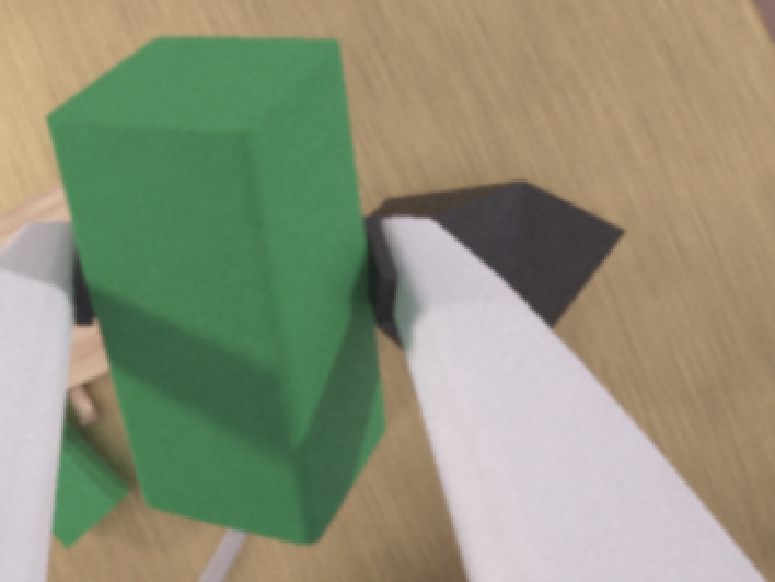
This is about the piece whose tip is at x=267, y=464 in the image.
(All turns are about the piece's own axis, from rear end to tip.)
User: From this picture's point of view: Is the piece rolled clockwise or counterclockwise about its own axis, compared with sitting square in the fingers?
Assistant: clockwise
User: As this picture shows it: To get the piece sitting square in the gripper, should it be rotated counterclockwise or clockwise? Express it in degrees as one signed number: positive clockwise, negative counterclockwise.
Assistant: -31
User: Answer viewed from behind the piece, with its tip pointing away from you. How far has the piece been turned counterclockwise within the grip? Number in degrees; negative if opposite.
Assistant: -31
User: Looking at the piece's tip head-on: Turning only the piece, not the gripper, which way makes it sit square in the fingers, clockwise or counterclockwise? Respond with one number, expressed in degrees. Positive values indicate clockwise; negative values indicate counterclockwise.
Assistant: 31
